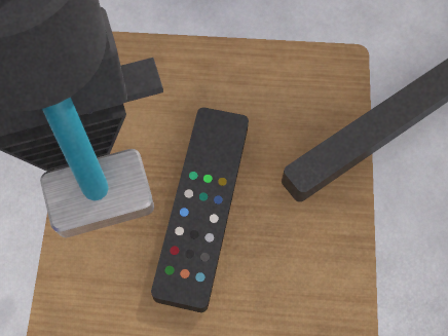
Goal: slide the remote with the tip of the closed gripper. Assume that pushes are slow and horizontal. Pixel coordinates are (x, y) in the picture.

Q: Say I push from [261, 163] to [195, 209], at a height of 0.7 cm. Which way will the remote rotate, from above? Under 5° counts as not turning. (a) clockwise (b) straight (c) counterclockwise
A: c
